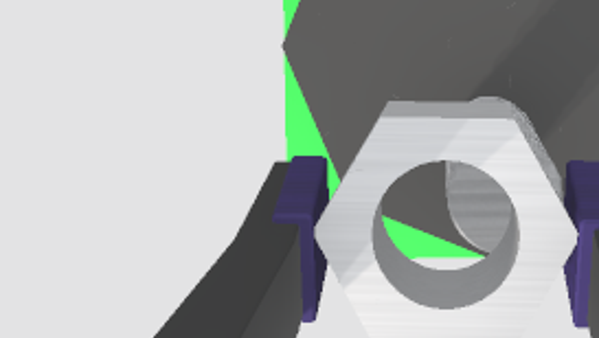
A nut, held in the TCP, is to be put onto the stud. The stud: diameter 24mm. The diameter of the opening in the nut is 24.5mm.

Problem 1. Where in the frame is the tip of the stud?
[505, 197]
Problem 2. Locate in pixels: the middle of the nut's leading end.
[446, 204]
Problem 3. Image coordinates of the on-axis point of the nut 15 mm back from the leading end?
[445, 226]
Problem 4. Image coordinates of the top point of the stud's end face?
[505, 143]
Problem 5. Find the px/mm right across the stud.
5.0
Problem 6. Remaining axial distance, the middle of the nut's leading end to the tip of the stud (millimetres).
Unclear from nearly end-on: about 0 to 18 mm. A look from the side would help.
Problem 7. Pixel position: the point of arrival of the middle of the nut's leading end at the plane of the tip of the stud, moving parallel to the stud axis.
[446, 191]
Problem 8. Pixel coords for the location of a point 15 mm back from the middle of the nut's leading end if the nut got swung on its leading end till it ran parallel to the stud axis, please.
[445, 226]
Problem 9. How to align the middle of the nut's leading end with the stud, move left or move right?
right
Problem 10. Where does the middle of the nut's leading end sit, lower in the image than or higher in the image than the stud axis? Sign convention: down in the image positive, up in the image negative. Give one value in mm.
-1
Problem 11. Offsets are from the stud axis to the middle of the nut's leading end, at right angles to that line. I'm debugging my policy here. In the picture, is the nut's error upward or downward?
Upward
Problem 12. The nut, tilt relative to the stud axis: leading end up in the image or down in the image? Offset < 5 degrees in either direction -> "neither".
neither
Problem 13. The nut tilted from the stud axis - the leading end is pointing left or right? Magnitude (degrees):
0 degrees
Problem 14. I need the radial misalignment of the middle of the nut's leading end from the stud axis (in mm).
12
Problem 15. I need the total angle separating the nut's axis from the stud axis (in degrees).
0
